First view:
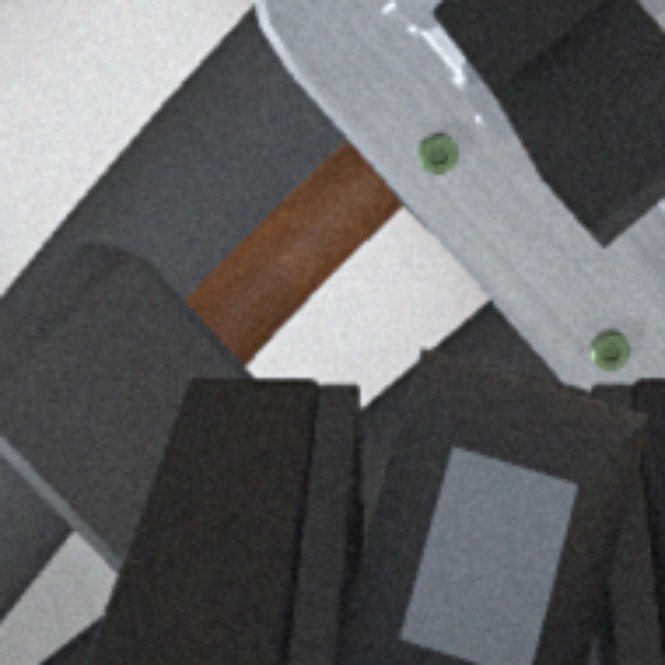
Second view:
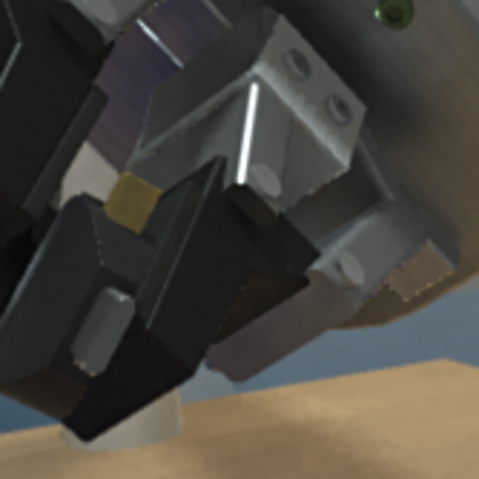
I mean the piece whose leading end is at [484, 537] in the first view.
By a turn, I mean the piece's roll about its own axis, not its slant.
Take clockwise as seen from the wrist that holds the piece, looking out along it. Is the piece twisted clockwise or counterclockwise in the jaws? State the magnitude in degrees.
16° clockwise
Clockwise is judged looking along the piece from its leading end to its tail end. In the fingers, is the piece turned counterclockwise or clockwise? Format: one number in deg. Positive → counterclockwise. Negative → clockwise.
16
